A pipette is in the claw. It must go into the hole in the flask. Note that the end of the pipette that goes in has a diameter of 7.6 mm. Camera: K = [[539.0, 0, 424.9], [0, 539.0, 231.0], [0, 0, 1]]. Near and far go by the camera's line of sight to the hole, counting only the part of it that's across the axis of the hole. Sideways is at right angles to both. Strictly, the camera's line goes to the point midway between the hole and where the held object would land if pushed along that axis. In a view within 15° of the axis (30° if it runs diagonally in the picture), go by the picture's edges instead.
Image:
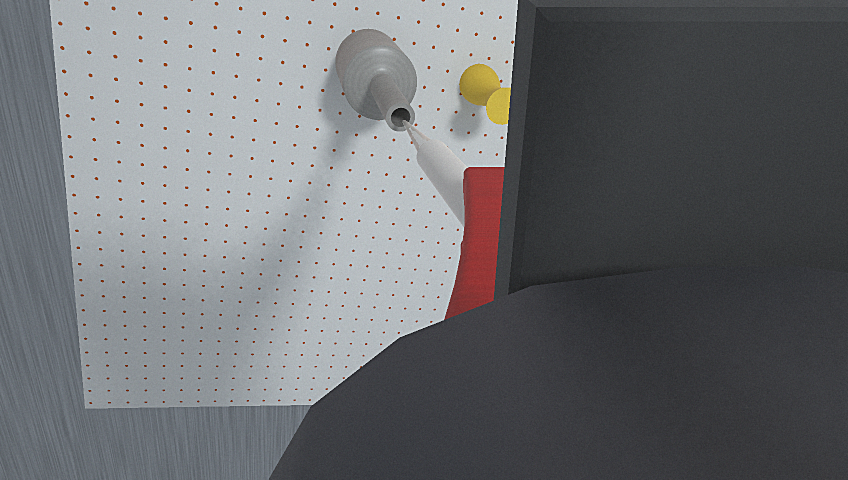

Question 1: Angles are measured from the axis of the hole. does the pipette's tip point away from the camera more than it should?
yes
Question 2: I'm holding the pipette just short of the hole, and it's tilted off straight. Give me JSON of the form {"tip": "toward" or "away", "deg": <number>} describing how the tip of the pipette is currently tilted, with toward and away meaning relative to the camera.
{"tip": "away", "deg": 4.8}
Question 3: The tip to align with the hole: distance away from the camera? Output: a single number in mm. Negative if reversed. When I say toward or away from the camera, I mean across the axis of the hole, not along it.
0.6
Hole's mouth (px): (400, 117)
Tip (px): (404, 121)
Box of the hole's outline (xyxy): [390, 107, 410, 126]
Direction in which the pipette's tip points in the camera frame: [-0.23, -0.41, 0.88]
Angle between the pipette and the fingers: 14.4 degrees
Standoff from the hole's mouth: 7.6 mm
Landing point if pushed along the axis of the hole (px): (400, 115)
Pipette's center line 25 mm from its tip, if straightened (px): (417, 144)
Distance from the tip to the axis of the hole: 0.7 mm
